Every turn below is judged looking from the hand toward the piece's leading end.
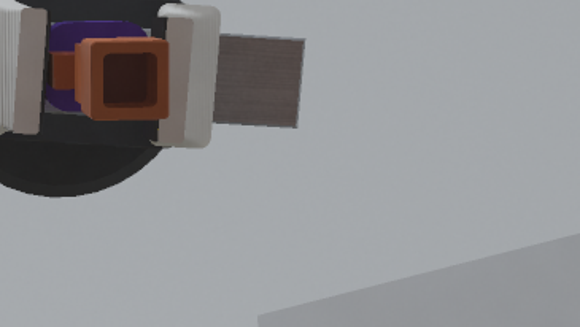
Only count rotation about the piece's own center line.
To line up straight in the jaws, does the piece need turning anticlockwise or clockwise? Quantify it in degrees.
Anticlockwise, 4.7 degrees

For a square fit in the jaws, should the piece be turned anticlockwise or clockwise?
Anticlockwise
